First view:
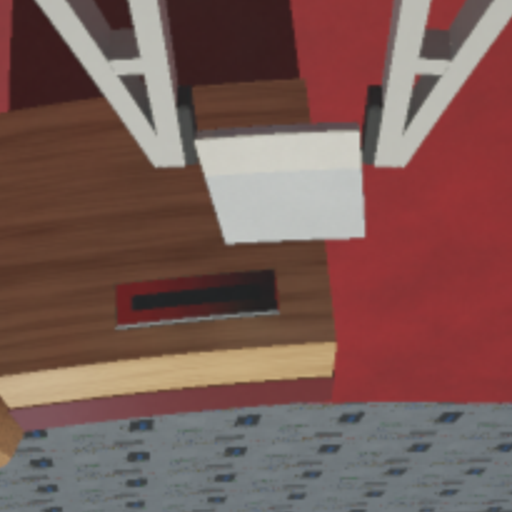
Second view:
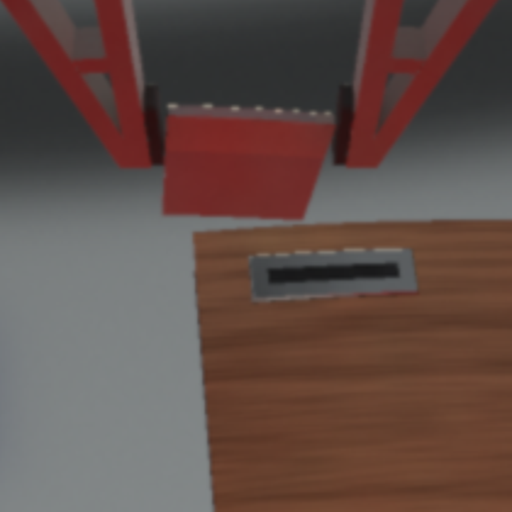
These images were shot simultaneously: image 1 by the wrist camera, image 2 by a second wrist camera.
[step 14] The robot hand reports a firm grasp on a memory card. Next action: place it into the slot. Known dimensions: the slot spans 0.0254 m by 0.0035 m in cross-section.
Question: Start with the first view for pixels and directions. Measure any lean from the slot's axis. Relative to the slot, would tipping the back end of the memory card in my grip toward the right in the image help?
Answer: Yes

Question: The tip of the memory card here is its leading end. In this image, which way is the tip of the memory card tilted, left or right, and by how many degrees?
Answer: Right, 6 degrees

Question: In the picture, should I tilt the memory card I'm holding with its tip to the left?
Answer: Yes

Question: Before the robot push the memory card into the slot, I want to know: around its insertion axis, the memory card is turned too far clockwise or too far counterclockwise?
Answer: Too far clockwise

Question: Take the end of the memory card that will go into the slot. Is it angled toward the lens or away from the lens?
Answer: Toward the lens

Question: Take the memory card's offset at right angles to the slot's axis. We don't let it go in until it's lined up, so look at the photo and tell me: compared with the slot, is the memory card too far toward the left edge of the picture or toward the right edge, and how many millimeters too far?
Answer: Toward the right edge, 19.0 mm
